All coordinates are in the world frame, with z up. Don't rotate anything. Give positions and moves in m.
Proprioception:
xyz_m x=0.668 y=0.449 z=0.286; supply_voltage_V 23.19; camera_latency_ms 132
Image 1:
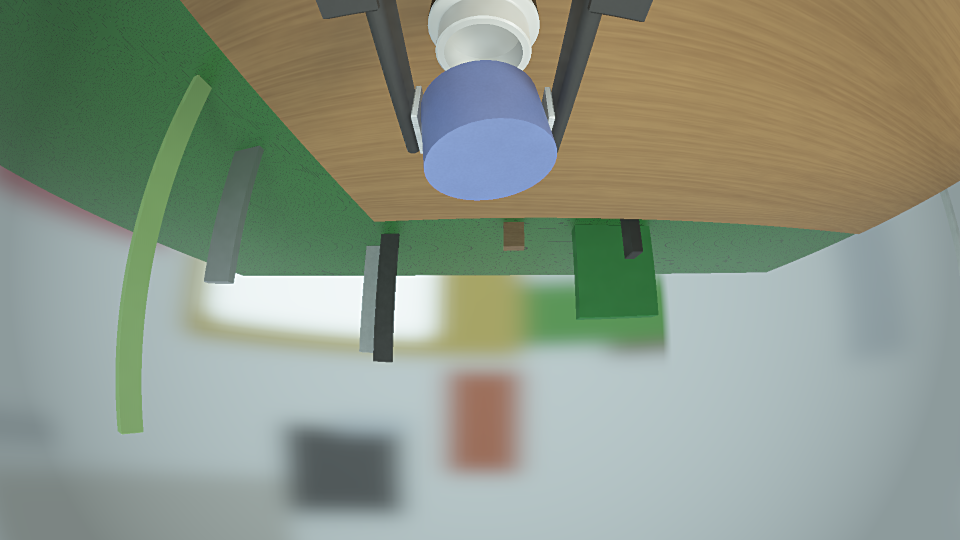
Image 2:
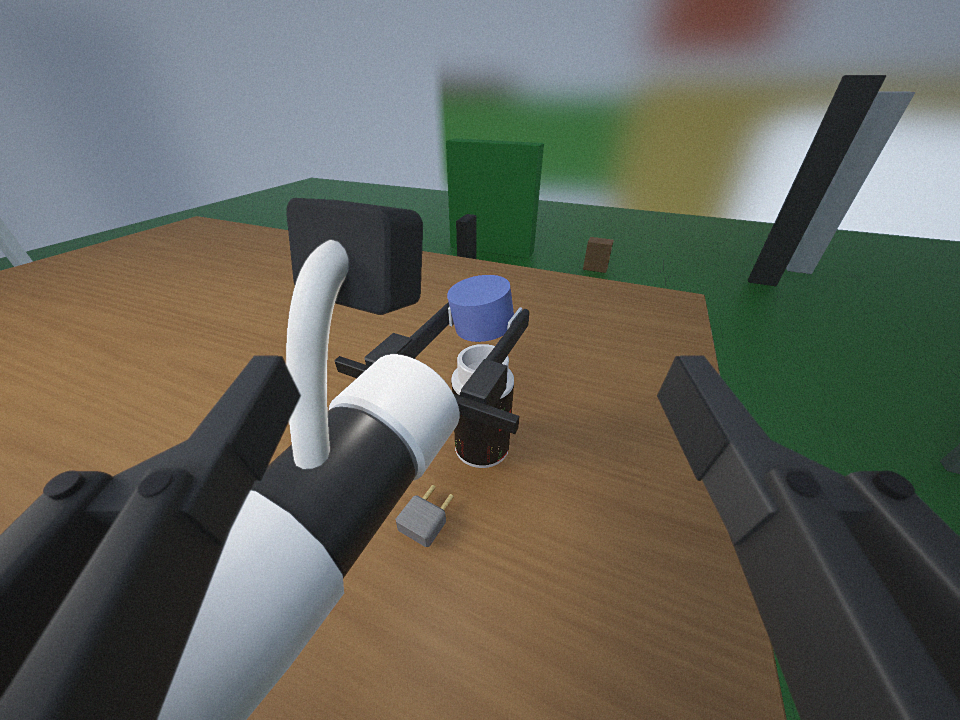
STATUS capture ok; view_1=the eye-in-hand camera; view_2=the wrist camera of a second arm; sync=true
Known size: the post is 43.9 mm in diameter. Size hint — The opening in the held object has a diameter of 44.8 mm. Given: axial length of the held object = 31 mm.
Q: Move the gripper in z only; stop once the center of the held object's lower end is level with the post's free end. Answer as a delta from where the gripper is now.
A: x=0.000 y=0.000 z=-0.034

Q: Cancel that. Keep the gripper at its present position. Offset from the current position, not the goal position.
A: x=0.000 y=0.000 z=0.000
